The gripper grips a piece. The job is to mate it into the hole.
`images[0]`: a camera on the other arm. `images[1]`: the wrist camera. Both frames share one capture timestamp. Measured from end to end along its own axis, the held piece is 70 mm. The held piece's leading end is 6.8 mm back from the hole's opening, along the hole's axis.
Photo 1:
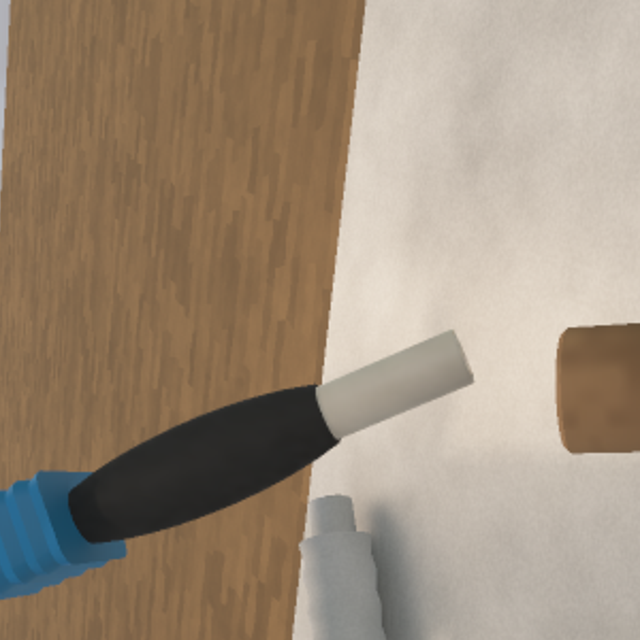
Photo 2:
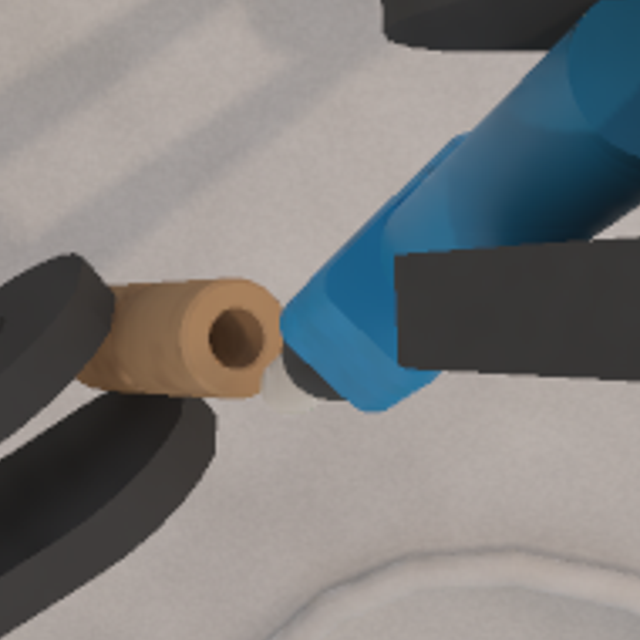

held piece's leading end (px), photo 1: (463, 355)
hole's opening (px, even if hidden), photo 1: (564, 390)
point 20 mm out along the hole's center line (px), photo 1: (305, 402)
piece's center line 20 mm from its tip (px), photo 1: (221, 458)
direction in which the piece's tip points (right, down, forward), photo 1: [0.89, -0.37, -0.27]
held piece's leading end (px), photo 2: (290, 386)
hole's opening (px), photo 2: (238, 338)
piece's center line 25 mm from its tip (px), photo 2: (369, 319)
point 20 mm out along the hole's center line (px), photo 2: (390, 339)
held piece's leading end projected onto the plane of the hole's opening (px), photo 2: (243, 384)
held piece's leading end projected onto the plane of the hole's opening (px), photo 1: (559, 350)
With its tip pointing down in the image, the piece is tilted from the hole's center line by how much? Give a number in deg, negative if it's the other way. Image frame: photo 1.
-20
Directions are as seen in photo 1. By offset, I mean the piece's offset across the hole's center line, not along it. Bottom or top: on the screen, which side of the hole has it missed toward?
top
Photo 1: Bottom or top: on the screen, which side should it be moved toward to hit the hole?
bottom
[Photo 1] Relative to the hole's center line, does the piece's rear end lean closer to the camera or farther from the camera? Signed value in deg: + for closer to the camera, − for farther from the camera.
+9
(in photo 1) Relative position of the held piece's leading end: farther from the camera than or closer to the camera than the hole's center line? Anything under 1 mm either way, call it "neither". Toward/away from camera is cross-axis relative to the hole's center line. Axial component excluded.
closer
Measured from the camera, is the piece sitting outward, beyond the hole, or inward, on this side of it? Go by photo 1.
Inward
